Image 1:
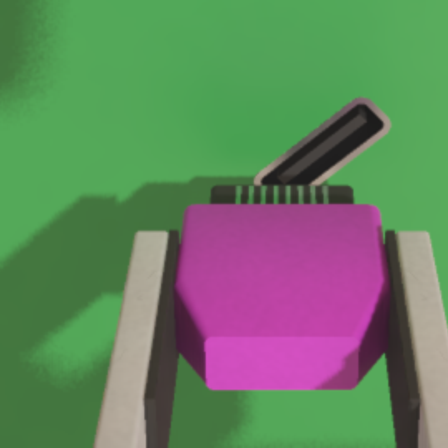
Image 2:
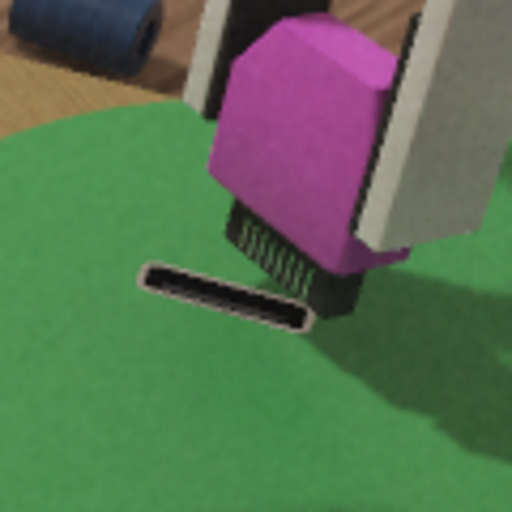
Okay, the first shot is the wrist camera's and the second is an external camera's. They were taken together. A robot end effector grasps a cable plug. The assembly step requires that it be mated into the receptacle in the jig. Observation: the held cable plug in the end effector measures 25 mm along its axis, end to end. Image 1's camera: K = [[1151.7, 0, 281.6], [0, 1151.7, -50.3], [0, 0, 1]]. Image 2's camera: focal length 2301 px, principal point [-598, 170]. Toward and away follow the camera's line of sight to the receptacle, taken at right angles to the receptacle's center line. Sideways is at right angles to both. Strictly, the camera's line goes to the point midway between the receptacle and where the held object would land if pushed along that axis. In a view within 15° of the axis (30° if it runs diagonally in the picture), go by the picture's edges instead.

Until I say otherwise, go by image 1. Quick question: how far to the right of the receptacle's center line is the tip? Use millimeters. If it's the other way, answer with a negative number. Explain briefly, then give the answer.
Tip at [282, 199], receptacle at [321, 153]
Gap along the axis ≈ 5.2 mm
Pushed straight in, it lands at [282, 173]
Its miss has a component of 39.4 px to the left
Scale that way ≈ 8.82 px/mm
Offset = 39.4 / 8.82 = 4.5 mm
Final answer: -4.5
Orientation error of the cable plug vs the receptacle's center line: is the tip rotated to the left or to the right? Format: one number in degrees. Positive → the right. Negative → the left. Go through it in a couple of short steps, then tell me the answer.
Tip at [282, 199]
20 mm back along its center line: [282, 322]
If it were straight, that would be at [279, 321]
The difference has a component of 2.1 px to the right
At about 10.69 px/mm, that's 2.1 / 10.69 = 0.2 mm
Its back end leans asin(0.2 / 20) = 1° that way, so its tip points to the left
Final answer: -1
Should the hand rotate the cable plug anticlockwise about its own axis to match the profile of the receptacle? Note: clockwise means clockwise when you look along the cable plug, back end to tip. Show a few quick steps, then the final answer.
Across its tip, its midline runs from [211, 199] to [352, 199]
Matched to the receptacle, that would run from [230, 239] to [335, 158]
So it's rolled about 42° clockwise
Final answer: Yes
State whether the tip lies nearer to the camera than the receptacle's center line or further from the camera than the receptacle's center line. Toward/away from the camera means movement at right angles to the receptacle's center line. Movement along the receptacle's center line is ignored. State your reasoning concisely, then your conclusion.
Image 1: tip at [282, 199], receptacle at [321, 153]
Image 2: tip at [286, 274], receptacle at [224, 297]
Let g be the gap along the axis, d the offset away from image 1's camera, and s the offset to the right in image 1
s ≈ -4.5 mm
In image 1 it looks 4.8 mm out along the axis: 0.52 g + 0.85 d + 0.03 s = 4.8
In image 2 it looks 3.7 mm out along the axis: 0.84 g + 0.4 d + 0.38 s = 3.7
Solving: g = 5.2 mm, d = 2.6 mm
Final answer: Further
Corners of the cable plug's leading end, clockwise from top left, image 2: [219, 236], [252, 229], [357, 314], [322, 322]
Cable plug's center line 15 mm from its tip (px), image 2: [323, 145]
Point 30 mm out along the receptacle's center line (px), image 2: [295, 38]
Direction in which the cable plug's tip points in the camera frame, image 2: [-0.03, 0.84, 0.54]
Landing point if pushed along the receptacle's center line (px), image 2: [274, 316]
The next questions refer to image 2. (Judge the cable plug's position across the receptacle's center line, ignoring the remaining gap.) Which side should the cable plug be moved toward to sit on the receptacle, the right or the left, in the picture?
left
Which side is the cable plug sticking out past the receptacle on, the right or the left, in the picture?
right
